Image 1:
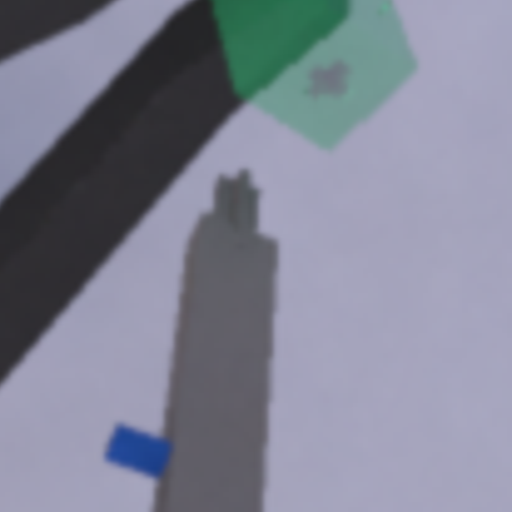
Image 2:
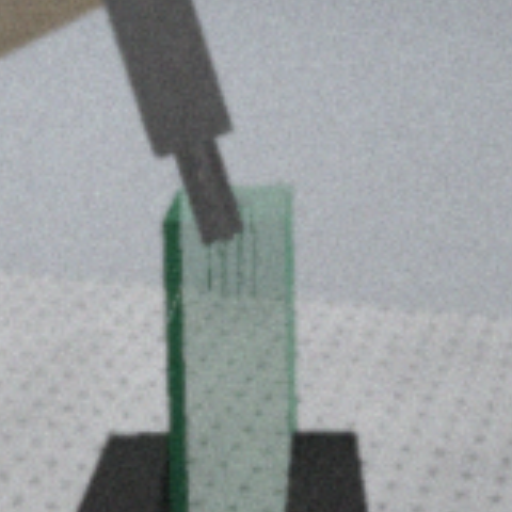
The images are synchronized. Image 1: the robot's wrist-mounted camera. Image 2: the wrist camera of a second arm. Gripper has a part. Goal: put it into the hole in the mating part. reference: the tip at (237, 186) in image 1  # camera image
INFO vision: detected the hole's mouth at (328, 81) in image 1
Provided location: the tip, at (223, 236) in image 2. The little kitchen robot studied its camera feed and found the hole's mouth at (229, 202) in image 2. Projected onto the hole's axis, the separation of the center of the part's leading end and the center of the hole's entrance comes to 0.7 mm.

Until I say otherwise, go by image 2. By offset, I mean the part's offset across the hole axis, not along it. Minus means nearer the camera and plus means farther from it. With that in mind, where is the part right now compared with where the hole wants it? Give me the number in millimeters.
-11.8 mm

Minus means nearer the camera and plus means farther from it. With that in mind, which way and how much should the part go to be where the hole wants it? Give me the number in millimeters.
+11.8 mm

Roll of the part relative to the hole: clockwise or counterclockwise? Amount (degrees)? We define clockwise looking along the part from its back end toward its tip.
Unclear from this view: probably between 8 degrees counterclockwise and 37 degrees counterclockwise. I'd look again from closer, or from another side.

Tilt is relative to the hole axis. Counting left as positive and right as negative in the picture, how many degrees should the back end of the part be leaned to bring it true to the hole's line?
-16°

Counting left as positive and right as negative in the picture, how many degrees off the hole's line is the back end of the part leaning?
16°

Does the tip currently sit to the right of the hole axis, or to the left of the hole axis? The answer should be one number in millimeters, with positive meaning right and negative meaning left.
-0.6
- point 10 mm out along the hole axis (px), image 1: (354, 162)
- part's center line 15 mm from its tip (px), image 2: (168, 64)
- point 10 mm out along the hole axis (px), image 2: (227, 93)
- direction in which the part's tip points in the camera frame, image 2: [0.29, 0.95, 0.10]
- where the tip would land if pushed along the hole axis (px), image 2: (223, 245)
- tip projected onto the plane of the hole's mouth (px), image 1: (236, 180)

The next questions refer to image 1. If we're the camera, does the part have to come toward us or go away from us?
toward us

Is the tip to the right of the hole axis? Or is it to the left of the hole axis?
left

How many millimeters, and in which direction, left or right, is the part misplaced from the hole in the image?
9.3 mm, left
